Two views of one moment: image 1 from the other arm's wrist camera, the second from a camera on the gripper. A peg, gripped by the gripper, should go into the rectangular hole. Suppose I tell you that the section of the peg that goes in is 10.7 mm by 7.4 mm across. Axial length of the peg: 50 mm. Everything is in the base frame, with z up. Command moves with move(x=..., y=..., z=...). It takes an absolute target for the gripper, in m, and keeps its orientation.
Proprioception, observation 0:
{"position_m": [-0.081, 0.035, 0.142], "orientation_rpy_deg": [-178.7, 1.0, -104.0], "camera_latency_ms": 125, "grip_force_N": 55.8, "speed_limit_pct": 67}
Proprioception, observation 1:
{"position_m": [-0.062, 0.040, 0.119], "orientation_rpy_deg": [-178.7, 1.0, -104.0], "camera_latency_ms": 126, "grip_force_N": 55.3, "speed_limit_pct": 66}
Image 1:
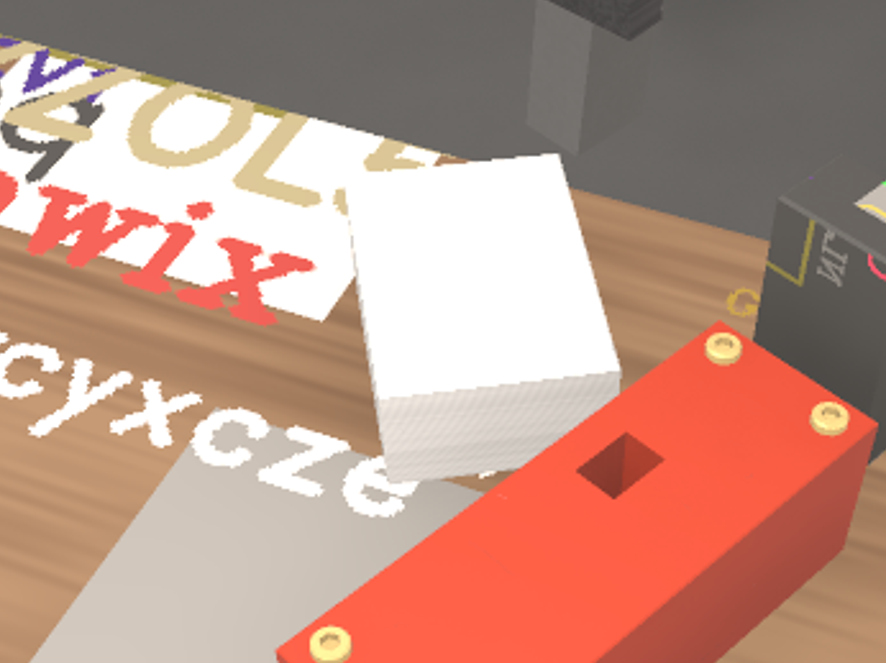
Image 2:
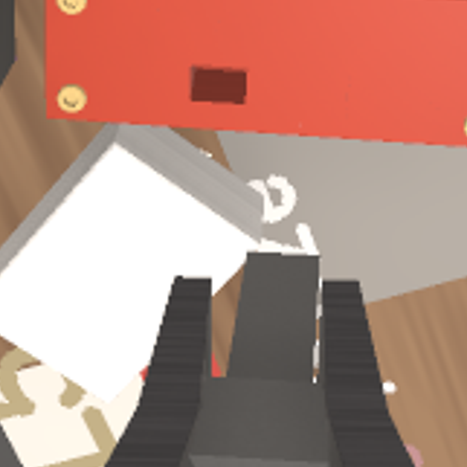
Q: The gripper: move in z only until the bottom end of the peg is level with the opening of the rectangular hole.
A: move(x=-0.062, y=0.040, z=0.051)
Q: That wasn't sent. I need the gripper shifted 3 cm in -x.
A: move(x=-0.092, y=0.040, z=0.119)
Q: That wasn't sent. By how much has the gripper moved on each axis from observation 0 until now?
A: [0.019, 0.005, -0.023]
